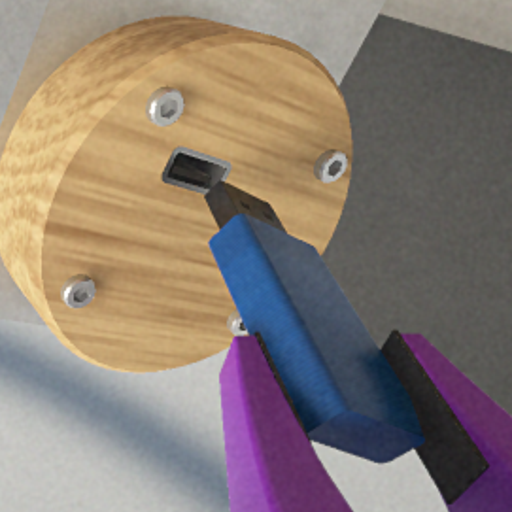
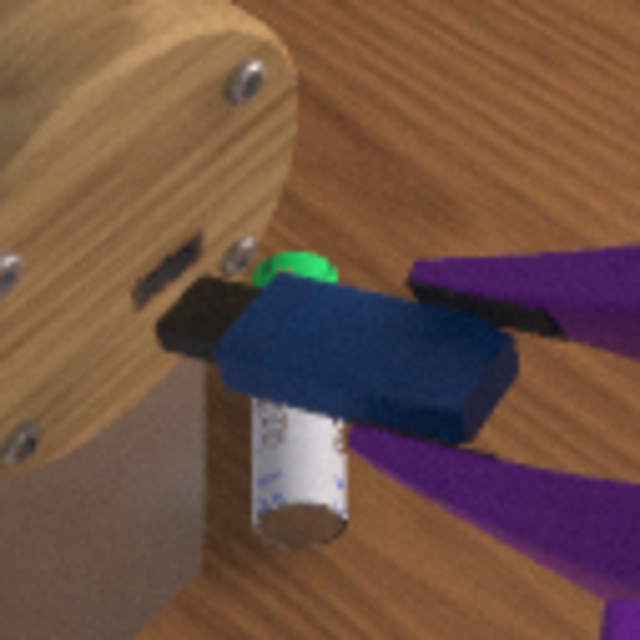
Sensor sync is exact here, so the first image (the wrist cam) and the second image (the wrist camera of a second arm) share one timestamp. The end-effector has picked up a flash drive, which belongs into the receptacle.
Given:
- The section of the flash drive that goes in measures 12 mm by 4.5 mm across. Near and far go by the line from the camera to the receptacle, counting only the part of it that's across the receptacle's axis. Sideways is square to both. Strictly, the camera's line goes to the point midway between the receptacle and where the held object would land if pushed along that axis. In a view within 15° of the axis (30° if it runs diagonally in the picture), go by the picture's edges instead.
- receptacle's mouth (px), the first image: [196, 172]
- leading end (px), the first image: [236, 199]
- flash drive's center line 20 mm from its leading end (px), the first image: [279, 279]
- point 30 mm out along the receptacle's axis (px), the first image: [325, 246]
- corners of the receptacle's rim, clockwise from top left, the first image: [177, 151], [227, 167], [214, 191], [165, 176]
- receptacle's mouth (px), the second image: [169, 269]
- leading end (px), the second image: [180, 311]
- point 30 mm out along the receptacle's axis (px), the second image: [332, 391]
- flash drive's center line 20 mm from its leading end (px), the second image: [303, 341]
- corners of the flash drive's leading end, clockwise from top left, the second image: [200, 272], [207, 297], [159, 350], [151, 325]
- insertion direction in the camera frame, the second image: [-0.75, -0.54, 0.39]
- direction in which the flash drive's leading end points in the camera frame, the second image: [-0.83, -0.18, 0.52]
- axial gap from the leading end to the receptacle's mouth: 7 mm
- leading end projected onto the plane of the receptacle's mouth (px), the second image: [144, 283]
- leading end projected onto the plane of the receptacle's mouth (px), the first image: [212, 185]

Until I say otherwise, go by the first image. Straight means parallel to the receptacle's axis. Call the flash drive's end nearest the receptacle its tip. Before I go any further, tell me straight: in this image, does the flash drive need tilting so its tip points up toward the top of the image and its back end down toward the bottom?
No

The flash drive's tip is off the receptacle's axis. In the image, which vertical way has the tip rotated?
Up

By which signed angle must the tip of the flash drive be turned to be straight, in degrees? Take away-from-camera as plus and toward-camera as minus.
-8°

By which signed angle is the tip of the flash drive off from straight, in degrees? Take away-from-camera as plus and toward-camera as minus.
+8°

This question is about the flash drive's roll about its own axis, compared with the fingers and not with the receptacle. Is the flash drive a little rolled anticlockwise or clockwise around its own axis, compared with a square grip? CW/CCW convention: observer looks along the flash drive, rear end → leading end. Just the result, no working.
clockwise

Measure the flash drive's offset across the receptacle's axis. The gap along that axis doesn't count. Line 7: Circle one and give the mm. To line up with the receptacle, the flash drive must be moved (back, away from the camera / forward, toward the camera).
Forward, toward the camera, 5 mm

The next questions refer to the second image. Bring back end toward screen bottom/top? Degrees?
Toward screen bottom, 19°

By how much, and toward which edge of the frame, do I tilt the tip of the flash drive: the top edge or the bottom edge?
19° toward the top edge
